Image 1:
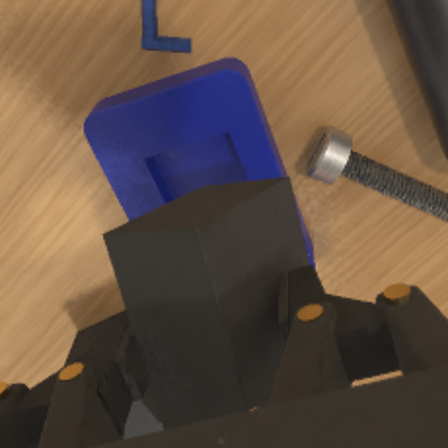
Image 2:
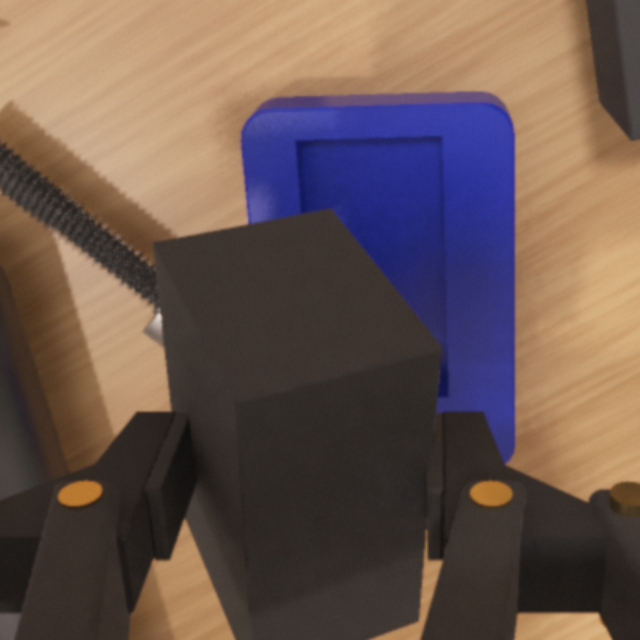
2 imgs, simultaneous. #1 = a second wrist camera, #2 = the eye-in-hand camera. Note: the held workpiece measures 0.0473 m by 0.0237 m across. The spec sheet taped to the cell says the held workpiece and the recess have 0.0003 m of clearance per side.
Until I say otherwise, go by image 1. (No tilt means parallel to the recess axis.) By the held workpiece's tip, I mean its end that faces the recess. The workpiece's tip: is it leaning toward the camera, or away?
away
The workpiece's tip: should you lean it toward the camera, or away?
toward
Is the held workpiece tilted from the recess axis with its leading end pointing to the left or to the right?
right
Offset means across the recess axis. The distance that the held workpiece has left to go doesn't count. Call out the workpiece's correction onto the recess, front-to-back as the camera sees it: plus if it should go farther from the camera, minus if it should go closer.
+6.8 mm
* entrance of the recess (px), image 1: (218, 219)
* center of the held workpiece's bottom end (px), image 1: (269, 279)
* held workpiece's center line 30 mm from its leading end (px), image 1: (191, 340)
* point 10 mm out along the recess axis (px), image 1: (215, 237)
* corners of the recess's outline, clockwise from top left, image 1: (143, 158), (228, 131), (285, 274), (209, 296)
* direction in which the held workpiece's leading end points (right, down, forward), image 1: [0.48, -0.34, 0.81]
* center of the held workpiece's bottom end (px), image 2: (251, 367)
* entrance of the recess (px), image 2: (375, 274)
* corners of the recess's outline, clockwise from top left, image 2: (295, 140), (442, 135), (449, 397), (315, 401)
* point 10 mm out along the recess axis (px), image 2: (372, 294)
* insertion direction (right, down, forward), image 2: [0.00, -0.36, 0.93]
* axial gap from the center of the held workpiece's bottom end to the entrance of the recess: 37.8 mm
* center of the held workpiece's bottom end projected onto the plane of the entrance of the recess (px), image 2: (286, 279)
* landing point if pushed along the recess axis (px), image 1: (270, 202)
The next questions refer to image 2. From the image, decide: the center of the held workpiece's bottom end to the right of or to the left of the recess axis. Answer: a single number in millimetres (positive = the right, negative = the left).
-14.7
